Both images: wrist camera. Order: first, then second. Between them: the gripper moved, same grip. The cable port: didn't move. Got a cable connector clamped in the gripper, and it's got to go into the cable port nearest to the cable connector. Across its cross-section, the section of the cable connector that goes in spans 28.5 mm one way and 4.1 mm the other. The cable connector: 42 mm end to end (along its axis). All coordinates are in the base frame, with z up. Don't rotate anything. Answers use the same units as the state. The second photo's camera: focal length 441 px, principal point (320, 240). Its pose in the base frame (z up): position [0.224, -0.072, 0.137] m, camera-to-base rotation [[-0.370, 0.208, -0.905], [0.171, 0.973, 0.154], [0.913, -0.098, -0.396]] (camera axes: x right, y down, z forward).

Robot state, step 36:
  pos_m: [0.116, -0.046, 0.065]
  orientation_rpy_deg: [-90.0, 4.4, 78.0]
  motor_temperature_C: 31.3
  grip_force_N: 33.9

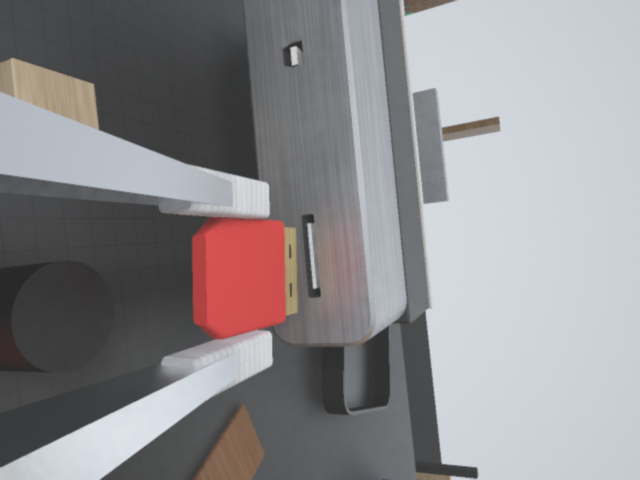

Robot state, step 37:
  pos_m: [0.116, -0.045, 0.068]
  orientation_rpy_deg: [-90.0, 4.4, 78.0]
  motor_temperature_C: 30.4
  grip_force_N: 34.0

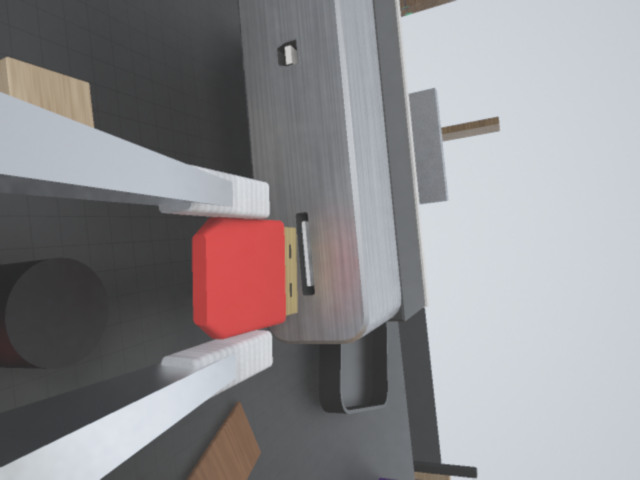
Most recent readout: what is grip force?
34.0 N

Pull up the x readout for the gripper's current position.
0.116 m

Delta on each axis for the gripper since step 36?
[0.000, 0.001, 0.003]
